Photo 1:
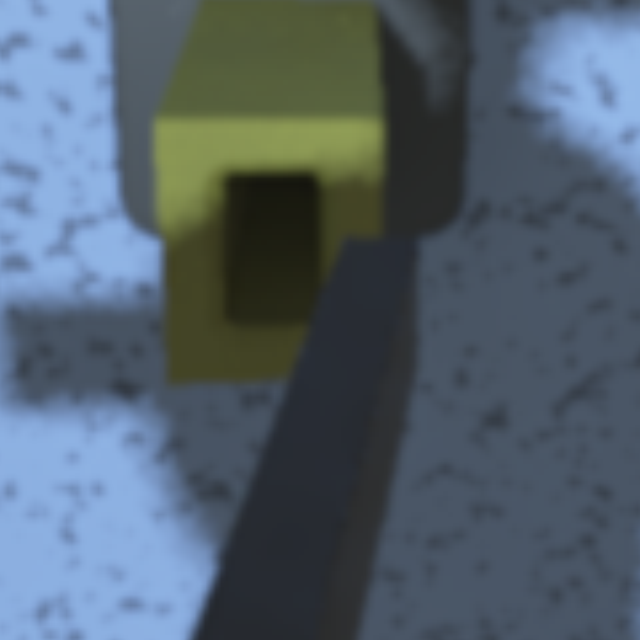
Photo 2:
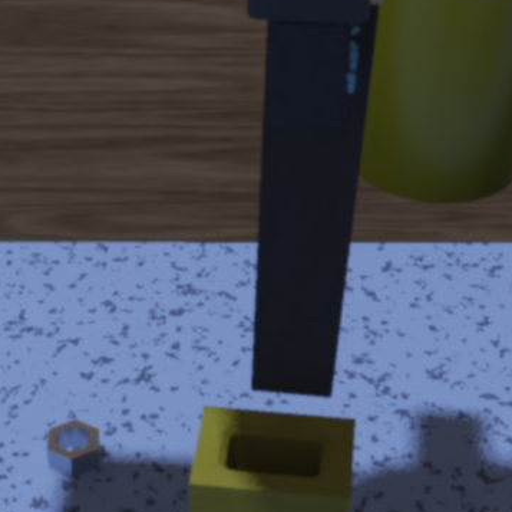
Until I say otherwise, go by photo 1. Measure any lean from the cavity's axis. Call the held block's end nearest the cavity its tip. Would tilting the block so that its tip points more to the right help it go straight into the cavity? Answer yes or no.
no
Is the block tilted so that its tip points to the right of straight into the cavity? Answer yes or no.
yes
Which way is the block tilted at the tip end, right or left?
Right
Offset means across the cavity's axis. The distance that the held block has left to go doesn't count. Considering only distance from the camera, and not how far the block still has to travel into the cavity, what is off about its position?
It is too far from the camera
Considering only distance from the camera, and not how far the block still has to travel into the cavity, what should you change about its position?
Move it closer to the camera
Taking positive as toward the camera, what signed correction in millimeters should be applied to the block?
+2 mm
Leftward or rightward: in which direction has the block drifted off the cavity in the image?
Rightward
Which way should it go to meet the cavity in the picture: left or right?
Left
